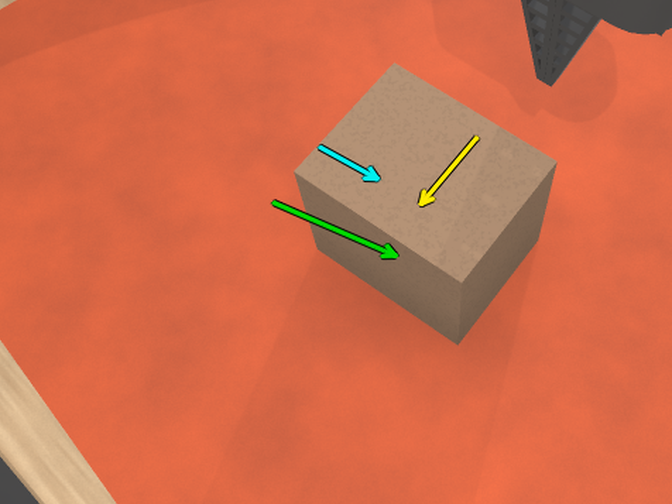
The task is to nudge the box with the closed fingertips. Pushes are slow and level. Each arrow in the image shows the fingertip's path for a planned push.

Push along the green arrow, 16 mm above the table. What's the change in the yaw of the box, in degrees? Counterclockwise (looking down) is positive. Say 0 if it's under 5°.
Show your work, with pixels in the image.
The push goes from (274, 202) to (395, 255).
In the image, it goes mostly right.
The center of mass is at (427, 209). Projected to the push's height, it's at (427, 229).
The push's line passes below the center of mass.
Pushing right, below the center of mass, turns it counterclockwise.
Answer: 29
